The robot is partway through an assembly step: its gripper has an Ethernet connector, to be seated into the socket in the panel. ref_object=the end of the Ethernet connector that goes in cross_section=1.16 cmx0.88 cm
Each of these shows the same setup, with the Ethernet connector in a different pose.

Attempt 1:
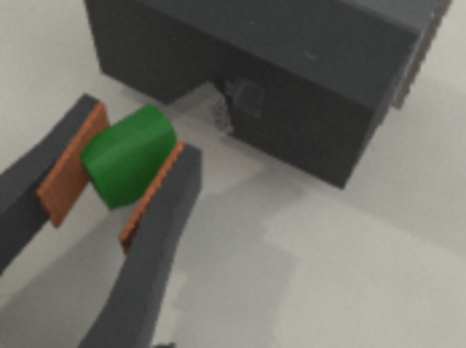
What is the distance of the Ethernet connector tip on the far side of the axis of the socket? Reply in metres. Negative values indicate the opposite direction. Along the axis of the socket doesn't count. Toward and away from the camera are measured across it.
0.005

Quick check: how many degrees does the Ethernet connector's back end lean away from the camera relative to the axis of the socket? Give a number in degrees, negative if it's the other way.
9

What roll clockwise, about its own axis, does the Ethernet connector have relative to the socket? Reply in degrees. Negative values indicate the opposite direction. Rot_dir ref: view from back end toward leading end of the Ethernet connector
-27

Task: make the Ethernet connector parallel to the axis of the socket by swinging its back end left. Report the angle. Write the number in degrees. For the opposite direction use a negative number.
-26

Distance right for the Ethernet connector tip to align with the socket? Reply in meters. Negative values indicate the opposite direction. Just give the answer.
0.004
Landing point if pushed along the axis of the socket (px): (226, 97)

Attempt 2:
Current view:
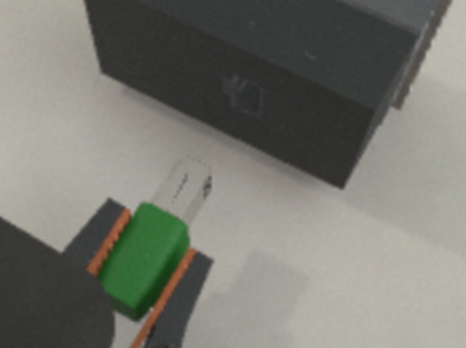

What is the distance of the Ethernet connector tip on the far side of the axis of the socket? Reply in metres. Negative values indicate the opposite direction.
0.000

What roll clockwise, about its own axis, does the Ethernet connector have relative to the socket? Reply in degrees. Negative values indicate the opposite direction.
0

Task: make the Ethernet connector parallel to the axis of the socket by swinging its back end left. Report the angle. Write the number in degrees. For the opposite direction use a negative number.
0
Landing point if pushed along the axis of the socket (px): (246, 97)

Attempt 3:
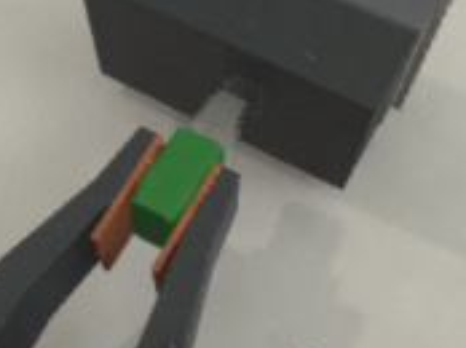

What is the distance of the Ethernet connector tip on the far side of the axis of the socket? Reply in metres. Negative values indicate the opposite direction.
-0.002

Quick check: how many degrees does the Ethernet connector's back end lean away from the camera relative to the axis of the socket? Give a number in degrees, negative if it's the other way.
-8

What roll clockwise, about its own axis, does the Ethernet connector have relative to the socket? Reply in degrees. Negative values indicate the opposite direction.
-1

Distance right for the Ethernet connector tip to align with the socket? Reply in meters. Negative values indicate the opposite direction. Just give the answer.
0.002
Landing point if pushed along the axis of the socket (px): (243, 90)

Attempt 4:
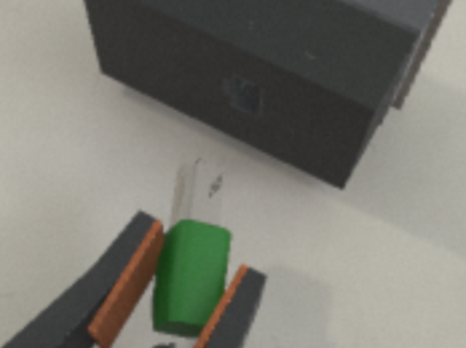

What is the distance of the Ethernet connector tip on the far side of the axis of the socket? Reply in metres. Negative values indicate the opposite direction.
-0.004

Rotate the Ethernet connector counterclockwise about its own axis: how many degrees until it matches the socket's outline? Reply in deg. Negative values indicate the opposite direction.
21

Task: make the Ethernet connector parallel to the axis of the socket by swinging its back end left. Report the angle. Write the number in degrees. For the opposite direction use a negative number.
22

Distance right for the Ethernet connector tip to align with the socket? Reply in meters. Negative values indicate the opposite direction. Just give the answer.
-0.001
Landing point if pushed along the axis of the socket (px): (253, 91)

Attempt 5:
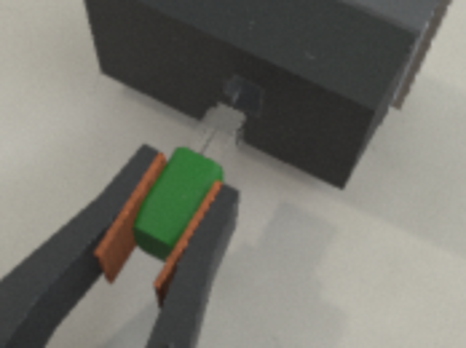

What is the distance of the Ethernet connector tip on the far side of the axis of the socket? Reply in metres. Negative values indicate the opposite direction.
0.000

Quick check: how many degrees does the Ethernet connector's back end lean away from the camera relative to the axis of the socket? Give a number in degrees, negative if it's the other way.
0

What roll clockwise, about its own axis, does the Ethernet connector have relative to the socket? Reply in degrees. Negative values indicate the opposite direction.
0

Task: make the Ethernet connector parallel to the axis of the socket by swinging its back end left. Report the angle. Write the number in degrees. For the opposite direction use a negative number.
0

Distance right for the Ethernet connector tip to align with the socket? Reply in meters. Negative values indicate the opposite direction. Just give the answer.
0.000
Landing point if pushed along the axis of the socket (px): (246, 96)

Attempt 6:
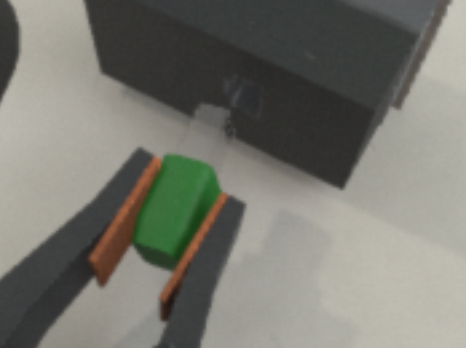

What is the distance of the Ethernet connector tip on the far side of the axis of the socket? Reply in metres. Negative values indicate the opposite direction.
-0.002

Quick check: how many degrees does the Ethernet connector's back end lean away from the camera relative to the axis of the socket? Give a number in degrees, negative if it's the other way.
1

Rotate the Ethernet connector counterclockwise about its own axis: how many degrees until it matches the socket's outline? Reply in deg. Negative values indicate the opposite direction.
-10

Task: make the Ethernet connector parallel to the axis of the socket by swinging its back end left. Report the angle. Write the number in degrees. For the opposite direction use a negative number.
7

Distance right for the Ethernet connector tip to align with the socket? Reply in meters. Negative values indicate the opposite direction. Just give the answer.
0.003
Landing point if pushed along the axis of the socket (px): (239, 87)

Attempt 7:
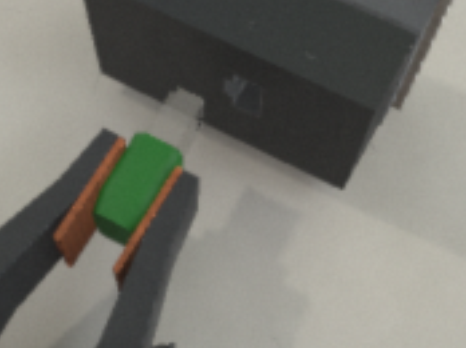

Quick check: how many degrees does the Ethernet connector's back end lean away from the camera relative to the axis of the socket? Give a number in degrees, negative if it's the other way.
0

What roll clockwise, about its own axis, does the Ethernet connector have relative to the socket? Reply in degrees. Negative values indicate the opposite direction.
1

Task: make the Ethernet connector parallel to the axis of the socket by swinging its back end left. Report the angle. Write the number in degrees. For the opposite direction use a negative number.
1

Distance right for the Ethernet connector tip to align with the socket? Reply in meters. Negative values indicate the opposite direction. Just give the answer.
0.010
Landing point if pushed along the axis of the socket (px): (209, 78)

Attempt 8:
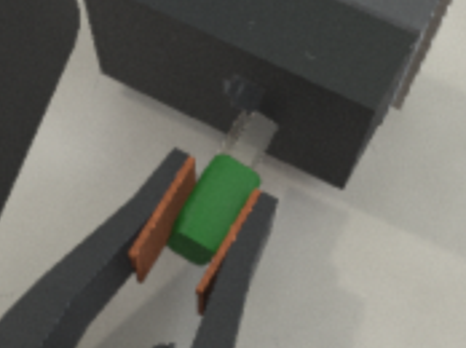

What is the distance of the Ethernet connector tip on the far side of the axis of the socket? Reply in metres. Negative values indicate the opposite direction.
0.004

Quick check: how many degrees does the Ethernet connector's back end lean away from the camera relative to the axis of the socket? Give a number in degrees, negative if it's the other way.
-2

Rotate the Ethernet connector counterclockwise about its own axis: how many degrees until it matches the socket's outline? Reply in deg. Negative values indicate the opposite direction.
17

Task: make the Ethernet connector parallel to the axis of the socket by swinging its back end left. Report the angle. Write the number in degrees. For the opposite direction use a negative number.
2

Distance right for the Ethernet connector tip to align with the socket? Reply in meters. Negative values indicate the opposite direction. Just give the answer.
-0.006
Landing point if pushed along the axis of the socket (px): (264, 118)
